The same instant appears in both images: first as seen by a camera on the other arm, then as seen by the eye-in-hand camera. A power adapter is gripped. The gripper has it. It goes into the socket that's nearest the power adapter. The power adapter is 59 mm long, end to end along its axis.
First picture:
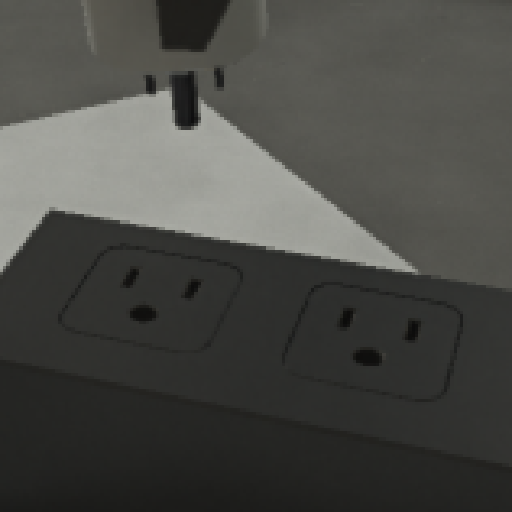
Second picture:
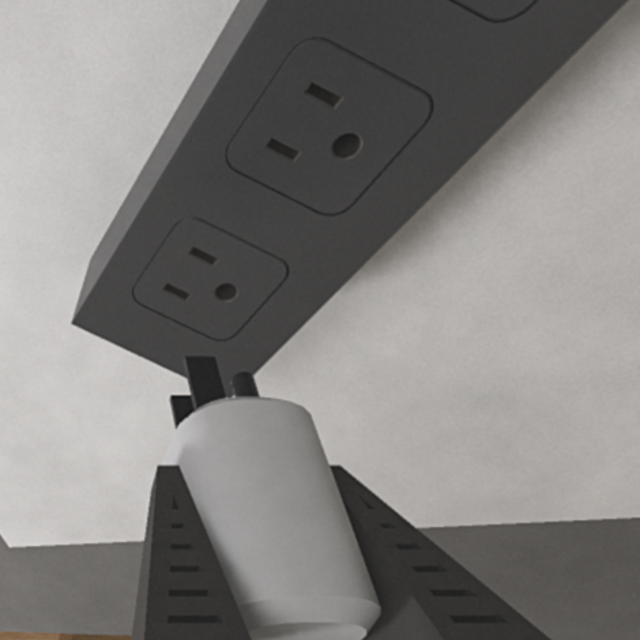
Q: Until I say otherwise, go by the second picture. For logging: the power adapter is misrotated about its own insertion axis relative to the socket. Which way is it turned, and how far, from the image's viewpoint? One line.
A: counterclockwise 18.7 degrees
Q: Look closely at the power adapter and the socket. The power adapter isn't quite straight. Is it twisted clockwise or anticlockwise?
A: anticlockwise
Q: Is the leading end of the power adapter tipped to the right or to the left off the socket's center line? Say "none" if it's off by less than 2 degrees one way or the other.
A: left
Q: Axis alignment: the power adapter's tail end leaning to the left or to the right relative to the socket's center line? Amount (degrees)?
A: 13.8 degrees right
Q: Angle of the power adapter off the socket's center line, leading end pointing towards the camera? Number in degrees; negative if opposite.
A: 9.4
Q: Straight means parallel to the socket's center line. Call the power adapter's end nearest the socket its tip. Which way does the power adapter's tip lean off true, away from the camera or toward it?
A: Toward
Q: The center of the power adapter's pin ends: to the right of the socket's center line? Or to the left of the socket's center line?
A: right
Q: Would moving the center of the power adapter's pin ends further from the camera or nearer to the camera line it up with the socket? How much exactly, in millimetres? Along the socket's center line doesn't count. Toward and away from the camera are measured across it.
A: 5 mm further
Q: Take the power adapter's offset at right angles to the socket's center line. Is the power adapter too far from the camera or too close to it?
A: Too close to the camera, by 5 mm.
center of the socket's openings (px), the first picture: (152, 296)
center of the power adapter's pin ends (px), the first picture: (186, 100)
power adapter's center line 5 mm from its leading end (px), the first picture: (183, 80)
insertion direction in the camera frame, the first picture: [0.00, 0.92, 0.39]
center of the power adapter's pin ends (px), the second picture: (214, 377)
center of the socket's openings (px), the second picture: (206, 283)
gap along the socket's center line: 44 mm
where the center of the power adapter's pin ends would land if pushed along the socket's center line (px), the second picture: (221, 266)
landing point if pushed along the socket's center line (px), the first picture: (182, 303)
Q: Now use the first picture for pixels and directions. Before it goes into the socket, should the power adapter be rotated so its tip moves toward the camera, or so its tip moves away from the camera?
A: It should be rotated so its tip moves toward the camera.
